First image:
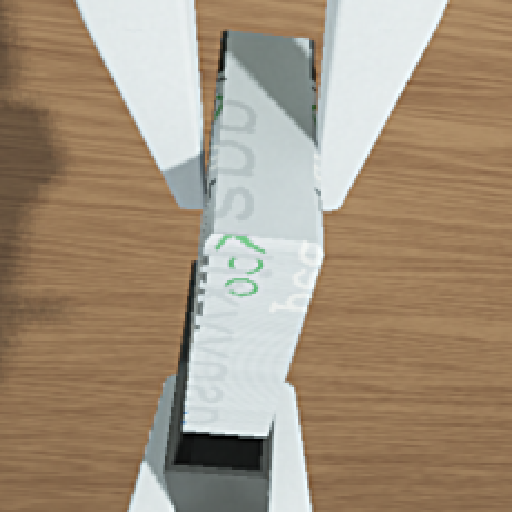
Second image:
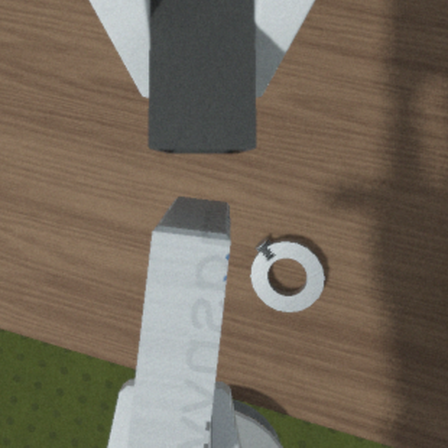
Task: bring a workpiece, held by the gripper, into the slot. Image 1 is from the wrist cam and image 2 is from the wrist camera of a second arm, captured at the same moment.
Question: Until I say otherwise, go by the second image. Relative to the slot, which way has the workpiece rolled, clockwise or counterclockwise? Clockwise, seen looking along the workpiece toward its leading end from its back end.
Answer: Counterclockwise
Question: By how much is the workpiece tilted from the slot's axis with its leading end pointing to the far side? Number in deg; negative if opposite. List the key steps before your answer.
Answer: If it were straight, the workpiece would be seen about 95° from end-on
It's seen about 100° from end-on
Its back end leans 100 - 95 = 5° to the far side, so its leading end points to the near side
So: -5
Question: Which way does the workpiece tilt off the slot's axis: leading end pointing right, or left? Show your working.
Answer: Leading end at [198, 211]
30 mm back along its center line: [182, 353]
If it were straight, that would be at [198, 359]
The difference has a component of 16.1 px left
At about 4.78 px/mm, that's 16.1 / 4.78 = 3.4 mm
Its back end leans asin(3.4 / 30) = 7° that way, so its leading end points right
So: Right
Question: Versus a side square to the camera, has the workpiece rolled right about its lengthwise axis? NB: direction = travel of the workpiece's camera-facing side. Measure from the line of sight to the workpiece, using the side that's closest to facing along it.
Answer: No
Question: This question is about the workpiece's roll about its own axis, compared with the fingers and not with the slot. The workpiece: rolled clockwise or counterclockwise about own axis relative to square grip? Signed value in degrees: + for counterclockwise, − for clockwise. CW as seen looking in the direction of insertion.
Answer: -1
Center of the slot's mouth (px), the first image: [227, 360]
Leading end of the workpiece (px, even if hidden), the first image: [229, 331]
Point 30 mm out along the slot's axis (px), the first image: [222, 280]
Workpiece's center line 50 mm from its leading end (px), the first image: [265, 135]
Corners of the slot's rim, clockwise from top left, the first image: [198, 266], [274, 270], [261, 471], [172, 464]
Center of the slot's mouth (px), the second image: [202, 151]
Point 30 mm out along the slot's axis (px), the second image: [202, 295]
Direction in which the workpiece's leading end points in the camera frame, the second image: [0.11, -0.99, 0.04]
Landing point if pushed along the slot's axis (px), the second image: [198, 151]
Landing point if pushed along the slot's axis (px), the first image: [231, 362]
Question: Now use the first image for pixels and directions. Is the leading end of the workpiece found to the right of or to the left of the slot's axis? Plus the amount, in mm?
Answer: Right, 0.8 mm
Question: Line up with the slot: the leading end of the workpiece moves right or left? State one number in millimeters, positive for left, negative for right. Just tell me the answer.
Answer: +0.8
